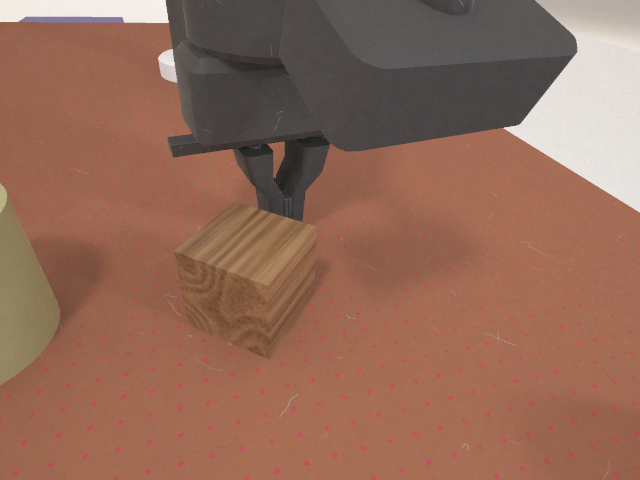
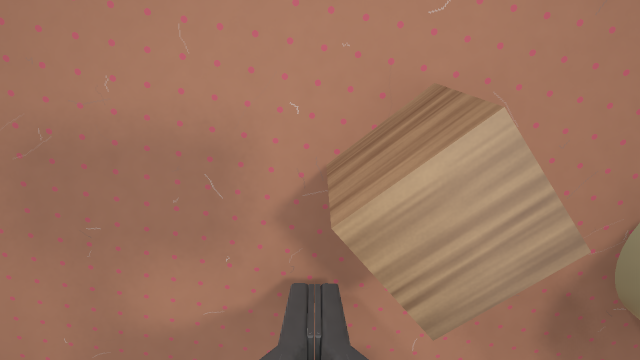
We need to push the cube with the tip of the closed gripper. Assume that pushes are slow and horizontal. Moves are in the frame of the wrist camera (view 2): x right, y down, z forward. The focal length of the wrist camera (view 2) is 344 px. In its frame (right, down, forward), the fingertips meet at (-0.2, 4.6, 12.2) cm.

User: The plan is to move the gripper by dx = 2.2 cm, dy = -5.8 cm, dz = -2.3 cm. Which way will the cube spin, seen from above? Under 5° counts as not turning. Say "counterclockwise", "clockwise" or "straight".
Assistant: clockwise

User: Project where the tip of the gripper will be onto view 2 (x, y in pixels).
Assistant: (390, 137)

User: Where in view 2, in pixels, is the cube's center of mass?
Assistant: (433, 200)
